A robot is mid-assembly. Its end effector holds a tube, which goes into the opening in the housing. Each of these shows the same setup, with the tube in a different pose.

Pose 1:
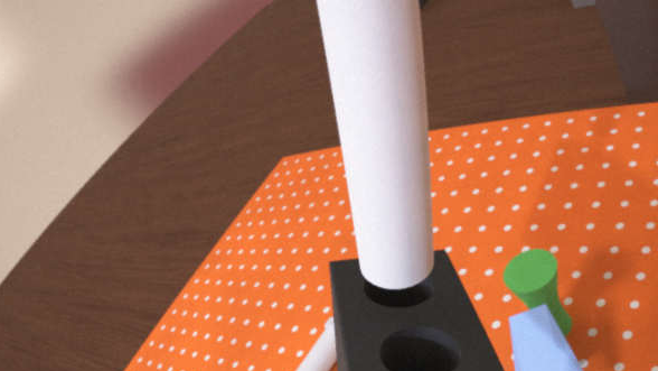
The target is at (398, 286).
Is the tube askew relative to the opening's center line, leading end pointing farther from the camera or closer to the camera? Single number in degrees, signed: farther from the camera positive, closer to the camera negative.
11

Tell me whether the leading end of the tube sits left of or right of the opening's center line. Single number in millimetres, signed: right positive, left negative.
0

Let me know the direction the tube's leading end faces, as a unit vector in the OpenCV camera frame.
[0.16, 0.70, 0.69]

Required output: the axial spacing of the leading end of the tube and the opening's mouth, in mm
10 mm

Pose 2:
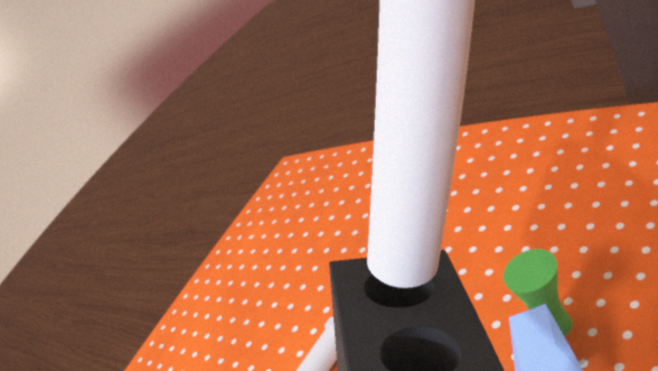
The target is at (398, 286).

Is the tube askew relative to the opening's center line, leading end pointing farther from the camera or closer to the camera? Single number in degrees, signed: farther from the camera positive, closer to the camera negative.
9

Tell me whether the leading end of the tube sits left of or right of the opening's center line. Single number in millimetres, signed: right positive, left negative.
1

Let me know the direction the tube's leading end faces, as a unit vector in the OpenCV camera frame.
[0.01, 0.73, 0.68]

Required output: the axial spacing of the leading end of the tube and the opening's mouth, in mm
7 mm

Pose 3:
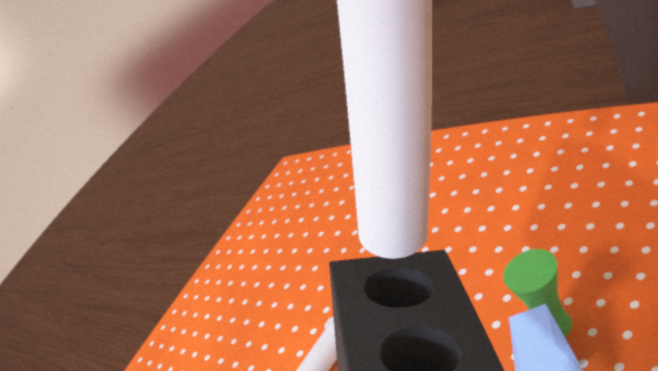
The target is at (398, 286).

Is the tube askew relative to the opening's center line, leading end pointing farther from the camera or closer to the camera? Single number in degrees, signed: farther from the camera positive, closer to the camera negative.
16

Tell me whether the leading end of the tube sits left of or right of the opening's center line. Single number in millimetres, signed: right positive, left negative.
-1

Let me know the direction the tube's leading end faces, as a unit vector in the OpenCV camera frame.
[0.11, 0.64, 0.76]

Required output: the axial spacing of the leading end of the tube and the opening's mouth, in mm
11 mm

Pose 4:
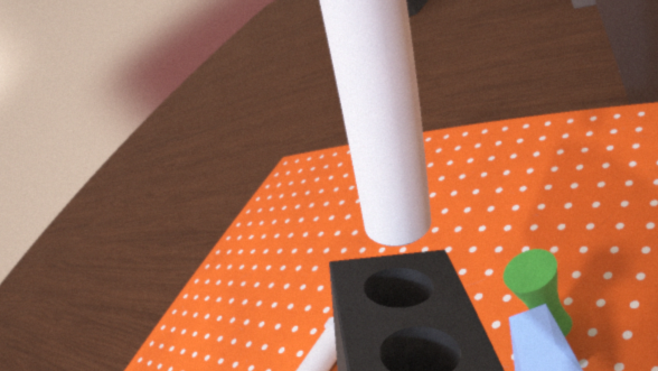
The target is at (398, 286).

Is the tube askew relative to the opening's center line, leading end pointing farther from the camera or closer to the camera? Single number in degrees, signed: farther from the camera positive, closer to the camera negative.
11

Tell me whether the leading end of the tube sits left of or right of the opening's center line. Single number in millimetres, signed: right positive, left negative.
0

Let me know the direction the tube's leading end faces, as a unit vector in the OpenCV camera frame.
[0.20, 0.71, 0.68]

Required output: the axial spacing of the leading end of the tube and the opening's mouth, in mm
11 mm

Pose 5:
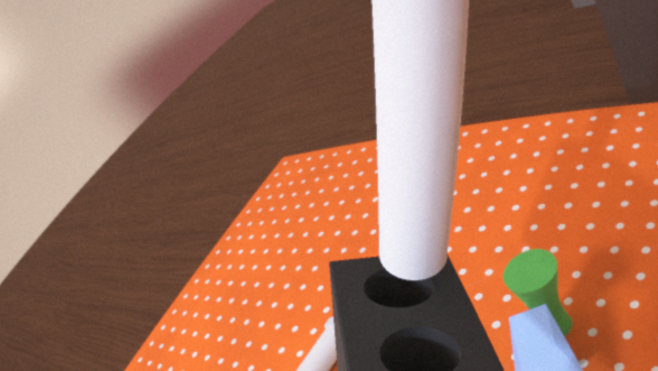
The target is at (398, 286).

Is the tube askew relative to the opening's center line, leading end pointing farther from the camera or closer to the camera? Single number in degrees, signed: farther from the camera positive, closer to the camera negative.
16

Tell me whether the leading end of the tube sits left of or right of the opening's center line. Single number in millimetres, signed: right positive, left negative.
3

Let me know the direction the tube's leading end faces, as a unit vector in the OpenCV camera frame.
[0.09, 0.64, 0.77]

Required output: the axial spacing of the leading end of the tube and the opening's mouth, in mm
5 mm

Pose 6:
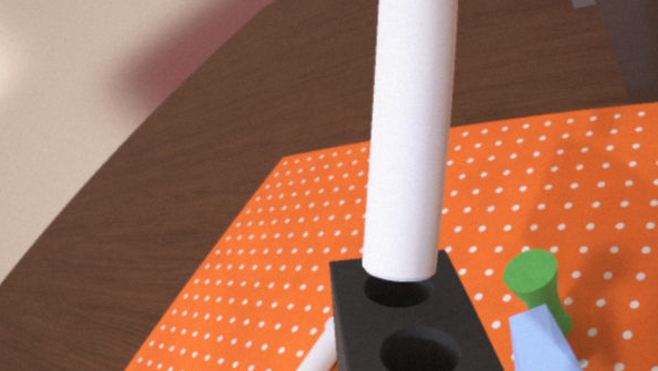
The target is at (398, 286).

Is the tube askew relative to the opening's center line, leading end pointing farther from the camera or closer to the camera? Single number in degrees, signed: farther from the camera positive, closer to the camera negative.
-16

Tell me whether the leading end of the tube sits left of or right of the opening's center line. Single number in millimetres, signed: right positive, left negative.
0

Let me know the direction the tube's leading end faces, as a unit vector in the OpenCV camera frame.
[-0.05, 0.95, 0.31]

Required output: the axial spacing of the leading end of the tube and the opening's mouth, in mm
9 mm

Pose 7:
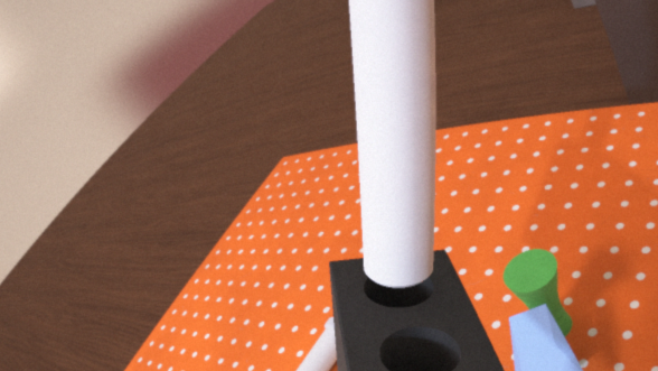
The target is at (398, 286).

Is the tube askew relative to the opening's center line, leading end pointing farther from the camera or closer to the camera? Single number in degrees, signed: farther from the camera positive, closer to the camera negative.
0

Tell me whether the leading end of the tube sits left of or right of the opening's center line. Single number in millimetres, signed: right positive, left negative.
0

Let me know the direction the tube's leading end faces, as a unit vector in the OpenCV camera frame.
[0.08, 0.83, 0.55]

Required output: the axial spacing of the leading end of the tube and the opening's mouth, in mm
5 mm
